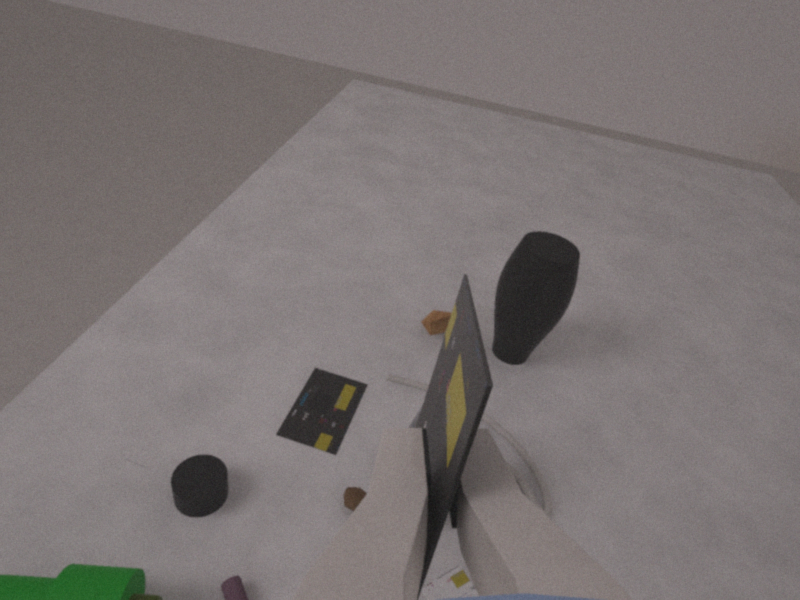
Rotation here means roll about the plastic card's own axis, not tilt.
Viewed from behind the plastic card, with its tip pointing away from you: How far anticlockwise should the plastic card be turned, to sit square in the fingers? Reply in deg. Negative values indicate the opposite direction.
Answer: 15.1

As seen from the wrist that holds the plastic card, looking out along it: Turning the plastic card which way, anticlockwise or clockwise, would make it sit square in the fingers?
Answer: anticlockwise

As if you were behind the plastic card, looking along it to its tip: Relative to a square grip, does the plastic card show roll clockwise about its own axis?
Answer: yes
